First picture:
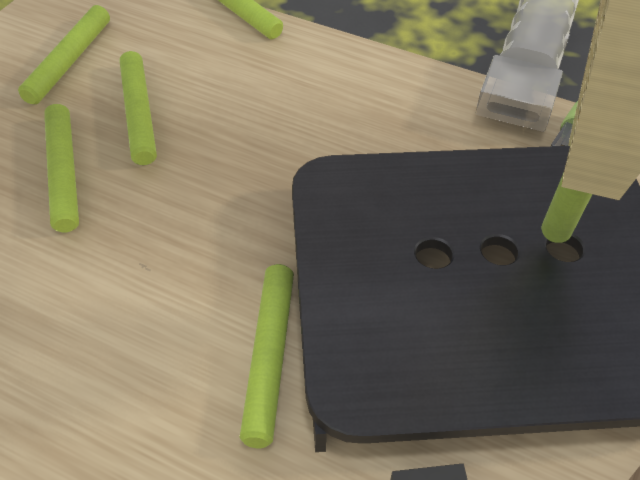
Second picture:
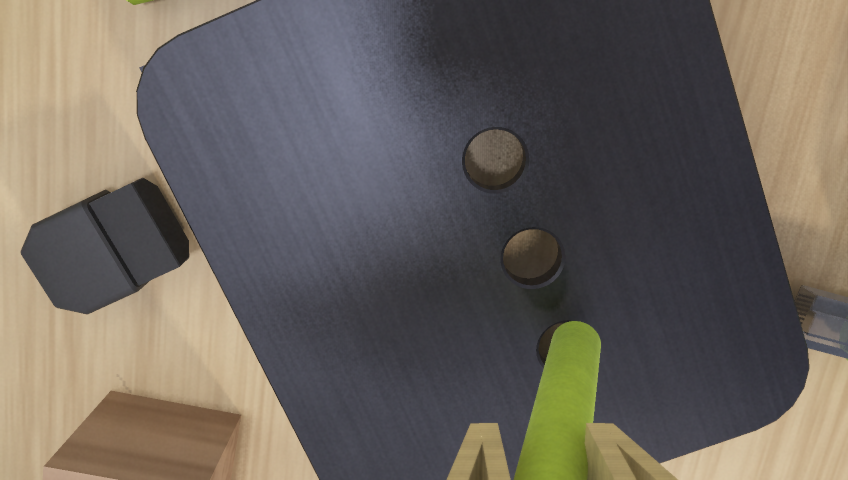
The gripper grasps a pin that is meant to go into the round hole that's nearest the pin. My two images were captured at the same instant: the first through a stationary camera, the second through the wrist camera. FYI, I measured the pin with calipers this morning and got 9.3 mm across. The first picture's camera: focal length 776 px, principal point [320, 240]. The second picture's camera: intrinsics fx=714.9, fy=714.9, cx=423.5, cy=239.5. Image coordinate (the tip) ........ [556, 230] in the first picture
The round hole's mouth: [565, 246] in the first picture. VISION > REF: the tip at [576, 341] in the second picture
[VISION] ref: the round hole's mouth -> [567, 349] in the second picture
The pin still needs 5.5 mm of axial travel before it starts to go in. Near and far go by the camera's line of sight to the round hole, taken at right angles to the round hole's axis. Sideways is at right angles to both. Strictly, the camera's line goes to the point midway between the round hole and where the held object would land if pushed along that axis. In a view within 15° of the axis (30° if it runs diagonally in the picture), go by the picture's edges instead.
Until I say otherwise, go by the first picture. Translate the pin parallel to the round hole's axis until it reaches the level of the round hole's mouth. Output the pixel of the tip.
[551, 241]
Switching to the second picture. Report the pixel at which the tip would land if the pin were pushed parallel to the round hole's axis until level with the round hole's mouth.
[570, 330]
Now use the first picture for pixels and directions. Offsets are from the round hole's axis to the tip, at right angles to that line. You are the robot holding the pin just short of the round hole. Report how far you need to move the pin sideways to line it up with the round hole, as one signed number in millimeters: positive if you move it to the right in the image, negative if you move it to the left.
+4.2 mm
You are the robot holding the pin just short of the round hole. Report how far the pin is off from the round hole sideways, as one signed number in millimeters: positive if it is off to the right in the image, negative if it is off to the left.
-4.2 mm
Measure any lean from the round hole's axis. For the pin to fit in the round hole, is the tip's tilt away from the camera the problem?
Yes
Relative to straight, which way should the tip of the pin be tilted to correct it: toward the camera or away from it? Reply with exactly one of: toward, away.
toward
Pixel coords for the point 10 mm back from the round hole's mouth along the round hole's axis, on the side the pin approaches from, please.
[573, 225]
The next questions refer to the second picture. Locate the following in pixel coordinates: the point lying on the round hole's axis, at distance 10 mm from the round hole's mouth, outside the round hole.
[577, 371]
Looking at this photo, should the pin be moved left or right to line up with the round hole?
It should be moved left.
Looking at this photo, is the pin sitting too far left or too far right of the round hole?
It's sitting too far right.
